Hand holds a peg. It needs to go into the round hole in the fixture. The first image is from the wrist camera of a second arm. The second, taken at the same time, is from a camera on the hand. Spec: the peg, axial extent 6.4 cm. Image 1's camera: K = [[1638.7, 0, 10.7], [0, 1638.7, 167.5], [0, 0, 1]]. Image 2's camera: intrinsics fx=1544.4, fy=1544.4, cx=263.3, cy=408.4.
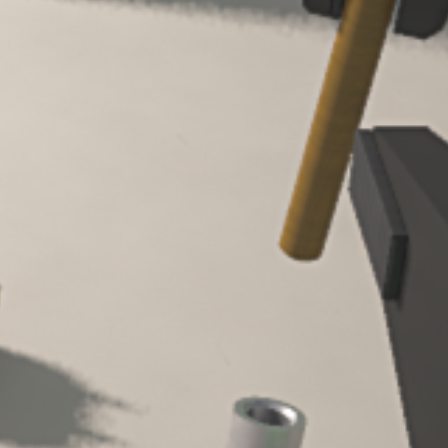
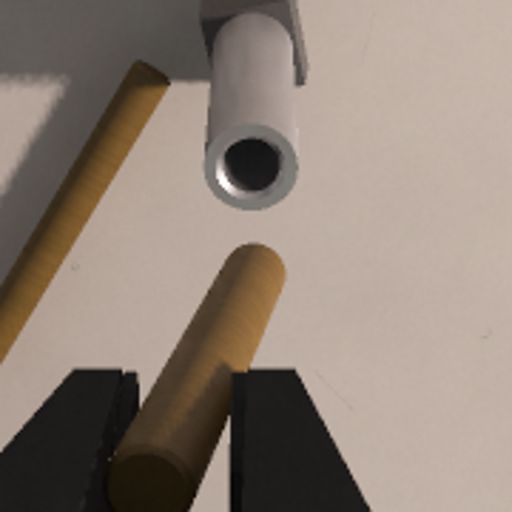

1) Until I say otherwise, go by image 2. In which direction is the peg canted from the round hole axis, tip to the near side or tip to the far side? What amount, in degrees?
13° to the far side
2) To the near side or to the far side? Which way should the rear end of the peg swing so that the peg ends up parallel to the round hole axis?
Far side
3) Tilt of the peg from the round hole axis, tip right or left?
Right
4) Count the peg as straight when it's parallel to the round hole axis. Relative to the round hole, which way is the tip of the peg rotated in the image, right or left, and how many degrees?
Right, 7 degrees
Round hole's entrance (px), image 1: (270, 413)
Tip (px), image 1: (299, 250)
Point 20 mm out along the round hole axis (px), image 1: (293, 303)
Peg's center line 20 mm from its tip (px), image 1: (329, 146)
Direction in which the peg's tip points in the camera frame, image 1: [-0.14, 0.84, 0.53]
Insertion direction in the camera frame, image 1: [-0.14, 0.94, 0.30]
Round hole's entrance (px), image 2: (250, 167)
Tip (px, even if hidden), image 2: (254, 272)
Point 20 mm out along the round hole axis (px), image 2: (249, 237)
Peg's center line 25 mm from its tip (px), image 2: (222, 338)
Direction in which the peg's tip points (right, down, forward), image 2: [0.12, -0.34, 0.93]
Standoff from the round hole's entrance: 29.0 mm
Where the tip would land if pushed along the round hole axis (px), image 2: (256, 167)
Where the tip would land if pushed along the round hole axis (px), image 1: (266, 412)
